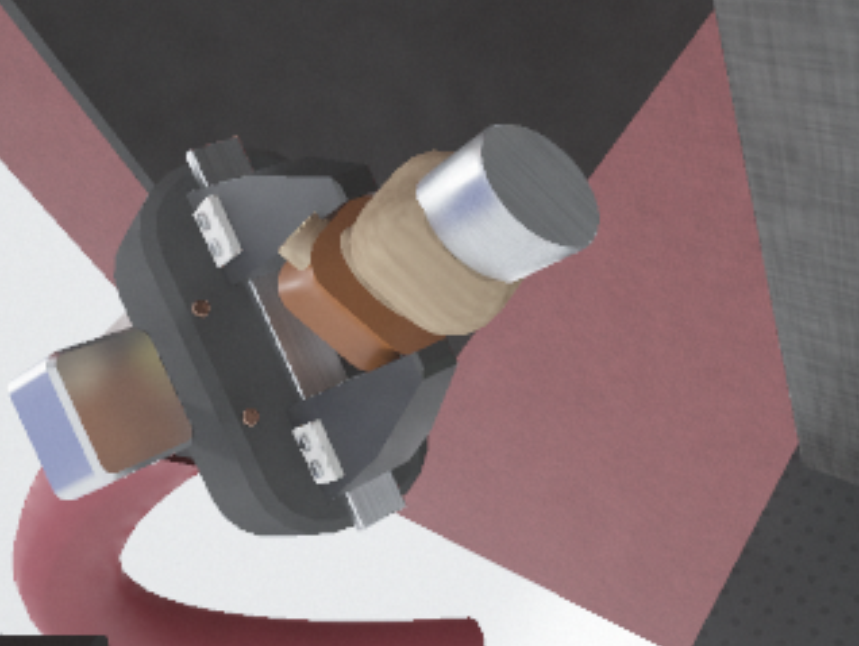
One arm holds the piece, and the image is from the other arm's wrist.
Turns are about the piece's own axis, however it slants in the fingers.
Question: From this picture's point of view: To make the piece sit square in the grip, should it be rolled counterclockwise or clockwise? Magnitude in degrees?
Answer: clockwise, 26°
